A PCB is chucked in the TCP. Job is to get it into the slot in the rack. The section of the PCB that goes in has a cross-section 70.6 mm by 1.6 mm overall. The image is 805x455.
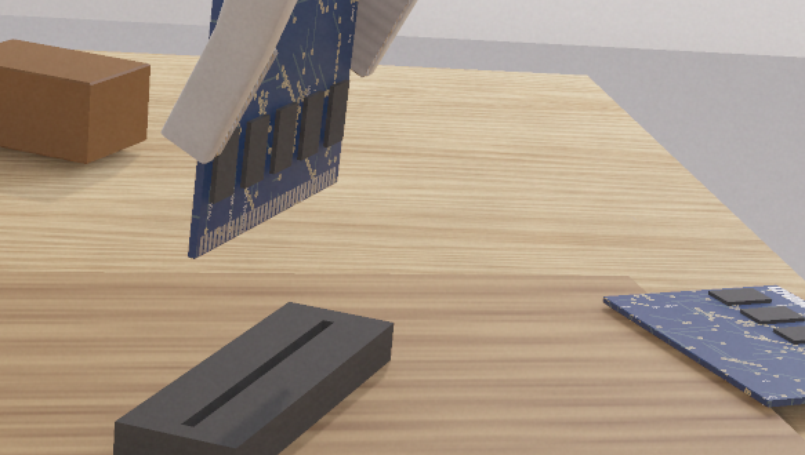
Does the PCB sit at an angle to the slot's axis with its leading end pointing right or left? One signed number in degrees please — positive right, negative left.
-2.0
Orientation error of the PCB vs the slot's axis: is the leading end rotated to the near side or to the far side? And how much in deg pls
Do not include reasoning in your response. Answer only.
0.4 degrees to the near side
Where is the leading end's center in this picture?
[267, 217]
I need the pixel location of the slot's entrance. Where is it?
[263, 369]
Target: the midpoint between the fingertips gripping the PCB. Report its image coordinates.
[276, 99]
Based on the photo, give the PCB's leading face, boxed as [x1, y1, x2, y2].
[190, 182, 334, 257]
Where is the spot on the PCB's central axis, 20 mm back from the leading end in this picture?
[278, 119]
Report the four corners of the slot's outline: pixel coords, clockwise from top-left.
[181, 423], [322, 320], [333, 322], [194, 426]
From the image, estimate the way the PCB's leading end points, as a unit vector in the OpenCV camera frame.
[-0.12, 0.95, 0.30]
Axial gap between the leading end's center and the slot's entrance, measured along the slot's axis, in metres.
0.032 m
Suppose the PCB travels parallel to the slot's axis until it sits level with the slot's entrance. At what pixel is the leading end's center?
[256, 371]
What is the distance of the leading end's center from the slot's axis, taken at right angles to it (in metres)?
0.002
